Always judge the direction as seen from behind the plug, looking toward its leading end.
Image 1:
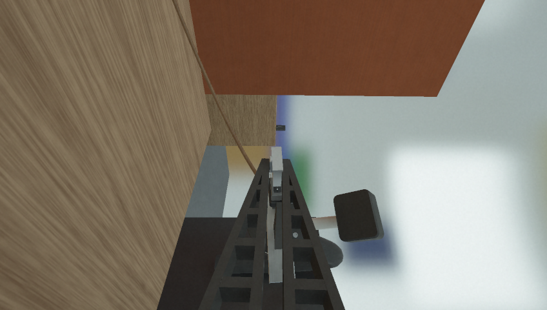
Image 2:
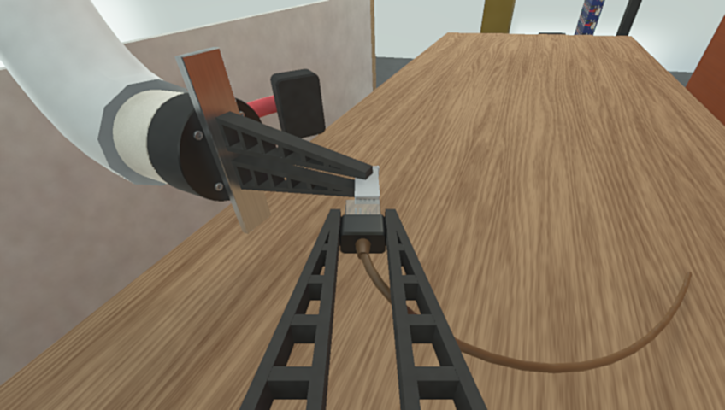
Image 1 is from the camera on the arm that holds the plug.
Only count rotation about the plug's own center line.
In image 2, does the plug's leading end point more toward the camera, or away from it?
Toward
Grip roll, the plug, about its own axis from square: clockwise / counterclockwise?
Counterclockwise
